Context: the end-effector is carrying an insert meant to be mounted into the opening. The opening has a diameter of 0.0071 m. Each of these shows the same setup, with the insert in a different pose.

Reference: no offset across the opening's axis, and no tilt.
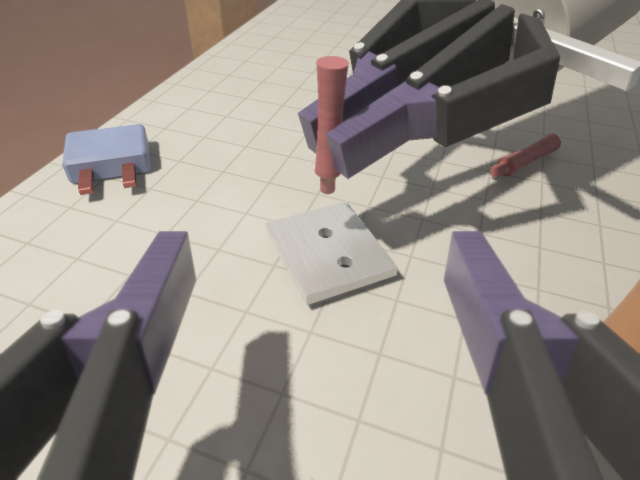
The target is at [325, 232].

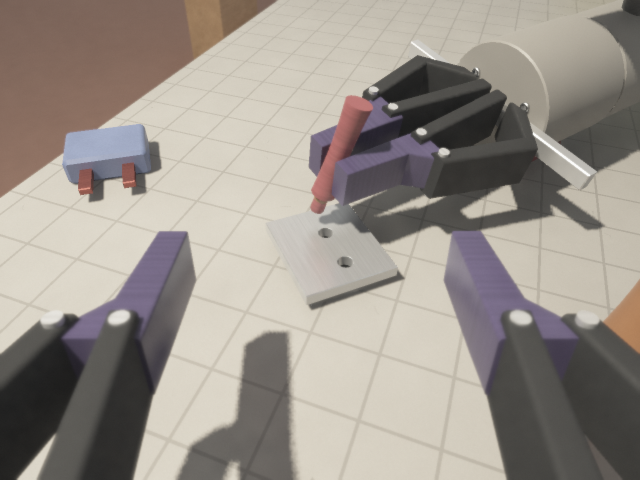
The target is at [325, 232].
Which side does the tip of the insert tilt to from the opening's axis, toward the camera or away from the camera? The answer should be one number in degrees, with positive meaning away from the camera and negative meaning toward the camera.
-1.0

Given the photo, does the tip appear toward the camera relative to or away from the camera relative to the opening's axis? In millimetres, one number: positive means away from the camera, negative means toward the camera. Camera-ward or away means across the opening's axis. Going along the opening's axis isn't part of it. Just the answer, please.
7.3

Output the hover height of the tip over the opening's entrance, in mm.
8.1 mm

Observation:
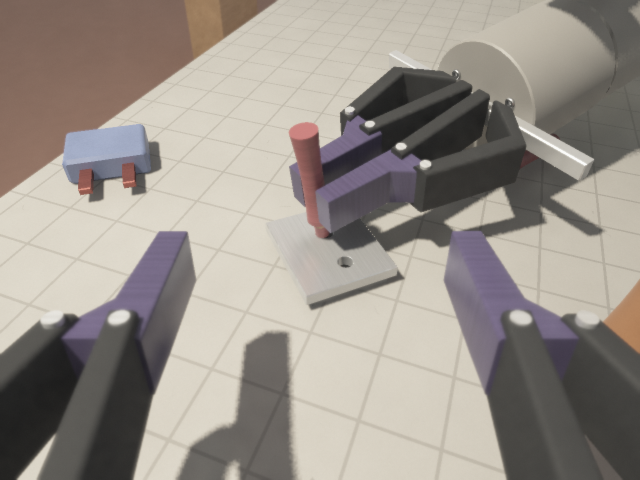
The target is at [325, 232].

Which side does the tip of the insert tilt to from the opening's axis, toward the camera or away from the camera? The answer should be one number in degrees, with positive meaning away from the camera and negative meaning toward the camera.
3.3

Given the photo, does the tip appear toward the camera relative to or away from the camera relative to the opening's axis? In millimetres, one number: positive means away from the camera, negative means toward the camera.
-1.2

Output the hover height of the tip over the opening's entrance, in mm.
0.7 mm

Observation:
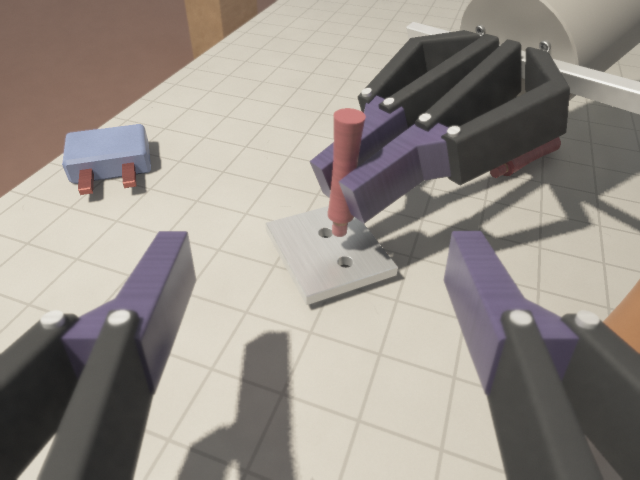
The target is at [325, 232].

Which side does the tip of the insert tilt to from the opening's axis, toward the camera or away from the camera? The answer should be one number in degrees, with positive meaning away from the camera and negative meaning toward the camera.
-0.4

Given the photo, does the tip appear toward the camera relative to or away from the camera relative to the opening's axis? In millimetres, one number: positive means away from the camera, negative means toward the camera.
-10.2

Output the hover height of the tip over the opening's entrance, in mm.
9.9 mm
